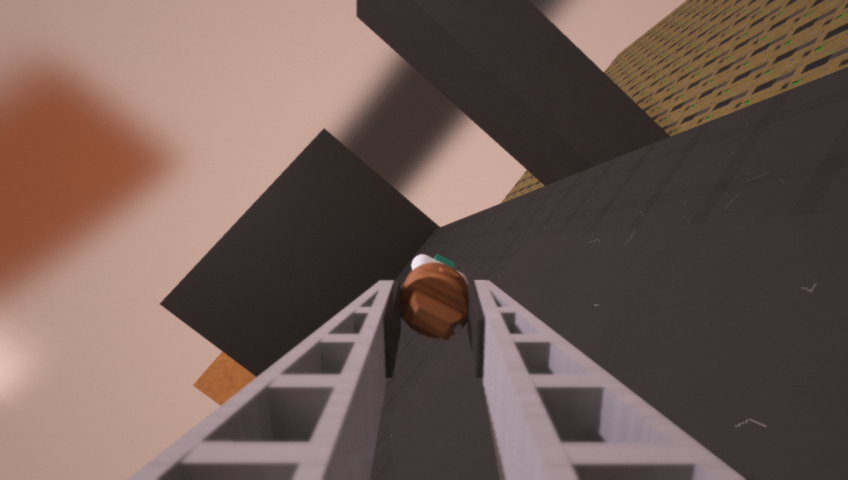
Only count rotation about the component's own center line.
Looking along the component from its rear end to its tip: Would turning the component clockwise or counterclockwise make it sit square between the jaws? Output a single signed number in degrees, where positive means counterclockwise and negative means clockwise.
27

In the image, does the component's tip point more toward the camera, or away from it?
Away

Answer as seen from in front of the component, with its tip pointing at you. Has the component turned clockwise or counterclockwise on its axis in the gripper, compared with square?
Counterclockwise

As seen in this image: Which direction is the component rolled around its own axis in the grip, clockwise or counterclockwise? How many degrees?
Clockwise, 27 degrees
